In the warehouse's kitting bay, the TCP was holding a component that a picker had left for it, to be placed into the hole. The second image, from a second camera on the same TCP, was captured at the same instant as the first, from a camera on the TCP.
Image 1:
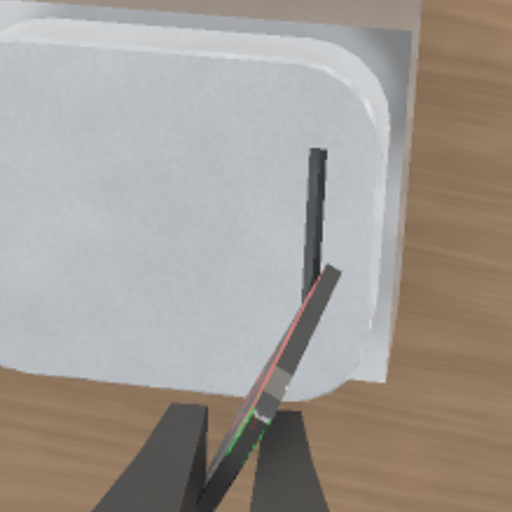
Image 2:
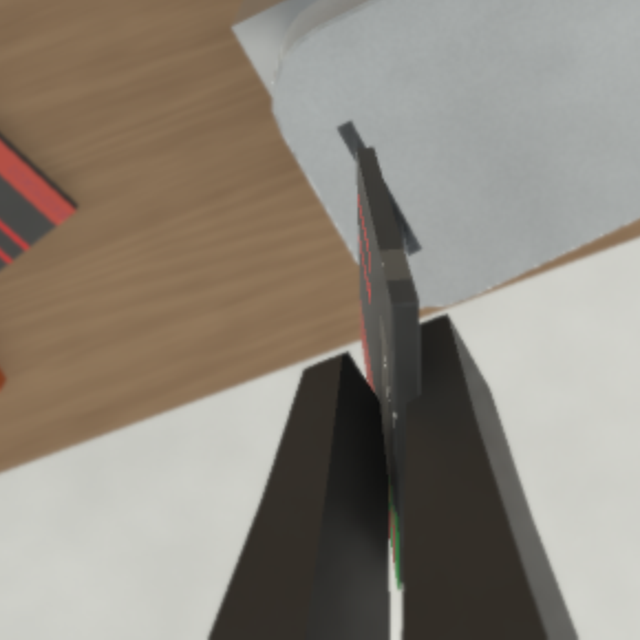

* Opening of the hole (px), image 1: (313, 232)
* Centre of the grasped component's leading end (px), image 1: (290, 339)
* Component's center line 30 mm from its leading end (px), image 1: (217, 485)
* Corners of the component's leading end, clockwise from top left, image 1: (327, 262), (342, 271), (256, 411), (242, 402)
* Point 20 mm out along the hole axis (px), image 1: (292, 289)
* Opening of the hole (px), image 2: (380, 190)
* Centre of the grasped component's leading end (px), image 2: (367, 244)
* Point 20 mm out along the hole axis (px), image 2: (390, 277)
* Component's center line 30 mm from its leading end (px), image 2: (404, 432)
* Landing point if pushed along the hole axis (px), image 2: (360, 157)
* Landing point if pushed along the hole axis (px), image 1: (313, 274)
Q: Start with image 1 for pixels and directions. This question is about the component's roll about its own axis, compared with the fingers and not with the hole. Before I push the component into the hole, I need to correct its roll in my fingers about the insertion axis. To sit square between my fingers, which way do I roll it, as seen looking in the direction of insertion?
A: Counterclockwise
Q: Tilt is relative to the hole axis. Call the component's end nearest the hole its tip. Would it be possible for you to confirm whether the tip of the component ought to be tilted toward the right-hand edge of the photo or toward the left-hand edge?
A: It ought to be tilted toward the left-hand edge.
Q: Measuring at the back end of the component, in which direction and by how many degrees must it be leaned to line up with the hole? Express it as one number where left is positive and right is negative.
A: -4°
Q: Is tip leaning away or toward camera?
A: toward
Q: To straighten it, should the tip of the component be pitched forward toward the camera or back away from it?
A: The tip should be pitched back away from the camera.
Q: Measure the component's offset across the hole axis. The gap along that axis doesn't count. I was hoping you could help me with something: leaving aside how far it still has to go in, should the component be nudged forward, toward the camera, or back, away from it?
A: forward
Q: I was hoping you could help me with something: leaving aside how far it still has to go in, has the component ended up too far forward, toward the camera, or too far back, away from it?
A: back
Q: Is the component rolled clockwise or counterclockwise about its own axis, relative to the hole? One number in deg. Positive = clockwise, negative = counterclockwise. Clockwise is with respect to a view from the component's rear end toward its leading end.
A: 25
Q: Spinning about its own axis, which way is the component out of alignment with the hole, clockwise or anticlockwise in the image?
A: It's out clockwise.
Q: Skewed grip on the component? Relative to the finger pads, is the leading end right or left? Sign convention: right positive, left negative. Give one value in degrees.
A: 11
